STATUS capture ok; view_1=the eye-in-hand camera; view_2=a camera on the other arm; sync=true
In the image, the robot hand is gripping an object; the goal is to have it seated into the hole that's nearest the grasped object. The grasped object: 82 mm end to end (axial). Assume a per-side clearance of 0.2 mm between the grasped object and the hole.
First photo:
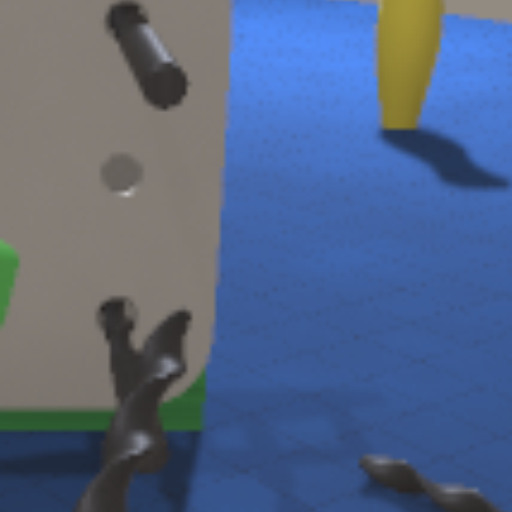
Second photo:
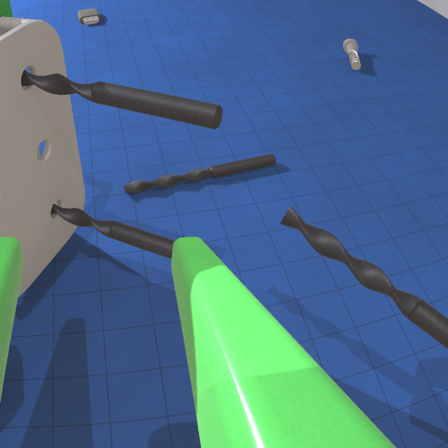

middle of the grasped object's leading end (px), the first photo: (176, 327)
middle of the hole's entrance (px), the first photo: (121, 175)
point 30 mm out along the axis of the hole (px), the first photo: (136, 220)
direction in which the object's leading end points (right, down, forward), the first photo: [0.30, -0.51, 0.80]
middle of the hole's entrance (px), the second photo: (44, 150)
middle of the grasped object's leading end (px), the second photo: (285, 214)
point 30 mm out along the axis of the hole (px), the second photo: (119, 172)
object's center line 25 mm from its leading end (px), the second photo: (356, 266)
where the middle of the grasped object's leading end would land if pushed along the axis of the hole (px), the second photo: (44, 147)
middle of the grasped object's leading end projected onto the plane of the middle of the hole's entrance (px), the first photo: (123, 168)
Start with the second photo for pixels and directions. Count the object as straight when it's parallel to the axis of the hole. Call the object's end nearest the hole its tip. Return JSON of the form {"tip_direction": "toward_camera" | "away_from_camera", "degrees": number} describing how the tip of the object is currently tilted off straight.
{"tip_direction": "away_from_camera", "degrees": 5}
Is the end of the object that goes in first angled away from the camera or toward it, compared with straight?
away
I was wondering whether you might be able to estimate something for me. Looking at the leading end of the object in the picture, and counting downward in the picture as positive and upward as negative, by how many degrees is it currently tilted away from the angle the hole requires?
-20°
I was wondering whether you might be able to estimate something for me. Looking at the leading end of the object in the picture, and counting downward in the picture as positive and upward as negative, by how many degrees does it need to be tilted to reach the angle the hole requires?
+20°
